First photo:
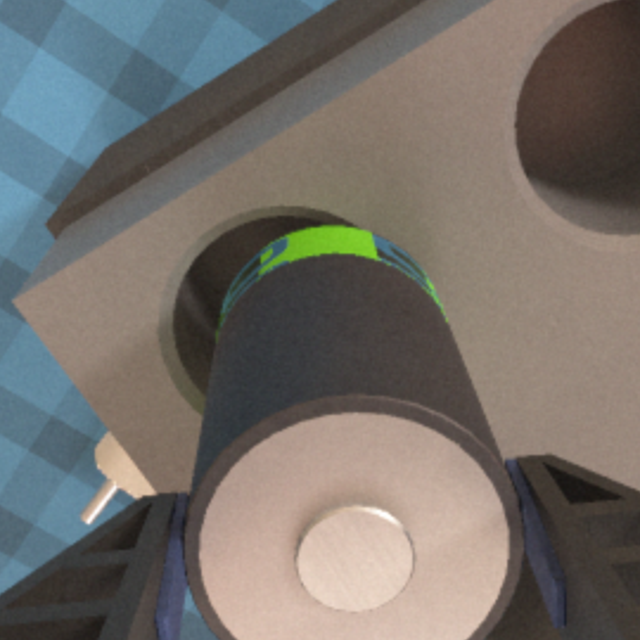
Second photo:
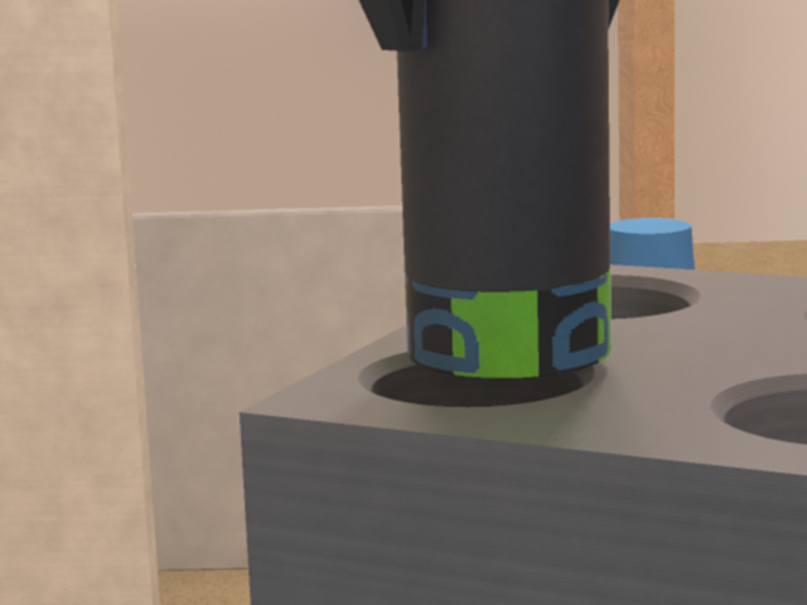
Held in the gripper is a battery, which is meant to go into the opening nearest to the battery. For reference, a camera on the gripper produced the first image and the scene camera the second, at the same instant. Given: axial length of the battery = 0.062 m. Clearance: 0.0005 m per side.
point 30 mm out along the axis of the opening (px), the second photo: (471, 189)
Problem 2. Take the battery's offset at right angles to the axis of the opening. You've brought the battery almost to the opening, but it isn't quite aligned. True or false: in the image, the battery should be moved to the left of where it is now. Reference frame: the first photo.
True
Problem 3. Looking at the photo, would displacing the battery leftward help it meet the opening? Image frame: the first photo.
Yes
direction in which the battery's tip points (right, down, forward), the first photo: [-0.02, -0.33, 0.94]
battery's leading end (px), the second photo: (508, 352)
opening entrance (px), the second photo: (476, 373)
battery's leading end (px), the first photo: (331, 334)
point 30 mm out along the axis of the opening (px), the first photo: (285, 413)
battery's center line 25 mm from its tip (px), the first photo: (338, 403)
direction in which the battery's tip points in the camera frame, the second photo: [0.04, 0.97, 0.22]
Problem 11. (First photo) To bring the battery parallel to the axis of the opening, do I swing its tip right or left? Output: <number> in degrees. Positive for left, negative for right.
0
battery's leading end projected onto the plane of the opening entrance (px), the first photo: (330, 329)
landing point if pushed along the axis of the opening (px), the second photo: (509, 366)
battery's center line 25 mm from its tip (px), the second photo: (505, 200)
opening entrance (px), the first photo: (286, 330)
